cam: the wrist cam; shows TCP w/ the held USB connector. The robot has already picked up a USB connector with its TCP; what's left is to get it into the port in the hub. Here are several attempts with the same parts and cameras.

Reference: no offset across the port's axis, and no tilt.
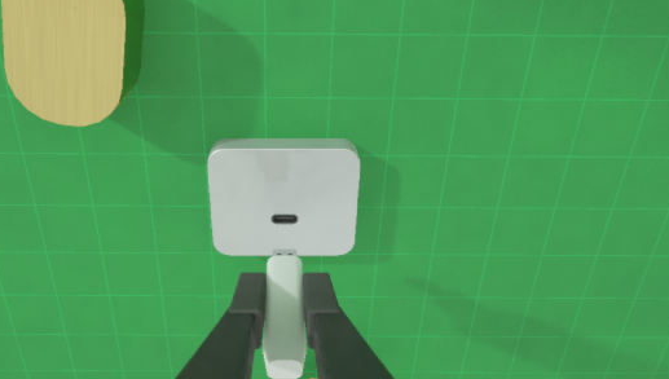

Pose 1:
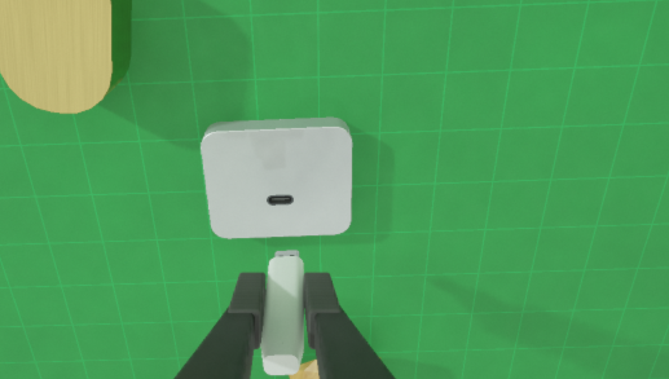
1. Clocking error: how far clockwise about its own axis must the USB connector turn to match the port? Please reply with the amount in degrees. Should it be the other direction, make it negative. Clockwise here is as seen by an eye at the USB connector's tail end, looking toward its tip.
2.6
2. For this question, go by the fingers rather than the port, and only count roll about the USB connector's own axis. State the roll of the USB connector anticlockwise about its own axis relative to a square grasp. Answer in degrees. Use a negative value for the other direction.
5.1
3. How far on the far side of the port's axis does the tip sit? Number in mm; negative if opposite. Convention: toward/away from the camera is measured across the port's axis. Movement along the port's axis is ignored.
6.5
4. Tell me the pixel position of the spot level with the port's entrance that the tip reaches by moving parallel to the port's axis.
(286, 214)

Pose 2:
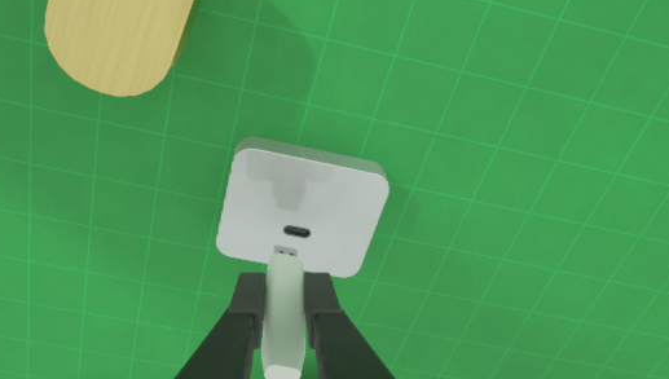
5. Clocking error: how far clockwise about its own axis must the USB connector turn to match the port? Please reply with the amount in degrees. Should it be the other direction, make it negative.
-2.2
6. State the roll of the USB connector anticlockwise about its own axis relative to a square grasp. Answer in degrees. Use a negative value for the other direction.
-15.2
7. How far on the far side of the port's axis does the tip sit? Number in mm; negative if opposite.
-0.8
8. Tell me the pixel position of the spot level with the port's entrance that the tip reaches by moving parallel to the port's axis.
(286, 229)

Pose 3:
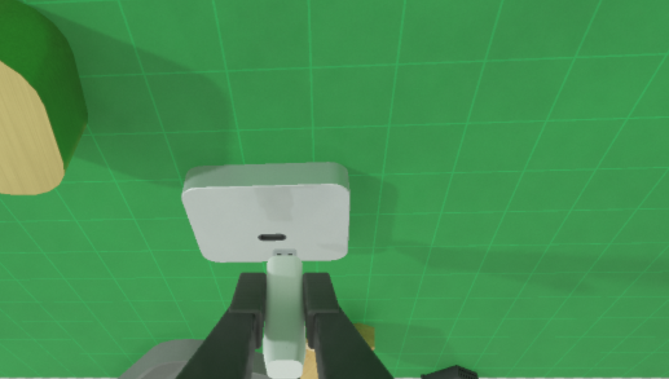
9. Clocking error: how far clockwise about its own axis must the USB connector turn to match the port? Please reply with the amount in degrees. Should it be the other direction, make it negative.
-3.9
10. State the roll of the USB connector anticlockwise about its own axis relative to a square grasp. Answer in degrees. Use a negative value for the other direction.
0.0
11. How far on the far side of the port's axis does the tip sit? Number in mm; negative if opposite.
-4.1
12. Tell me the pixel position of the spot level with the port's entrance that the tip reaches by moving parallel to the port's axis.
(285, 231)

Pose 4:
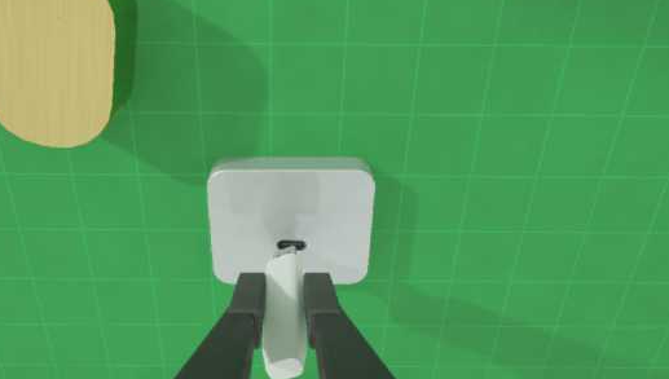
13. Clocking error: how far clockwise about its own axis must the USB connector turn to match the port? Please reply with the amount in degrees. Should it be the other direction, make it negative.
23.7
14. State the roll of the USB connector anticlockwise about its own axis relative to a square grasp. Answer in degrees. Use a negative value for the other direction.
23.7
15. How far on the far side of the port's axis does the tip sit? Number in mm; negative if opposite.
0.3
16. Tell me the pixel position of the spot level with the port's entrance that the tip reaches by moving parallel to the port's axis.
(284, 246)
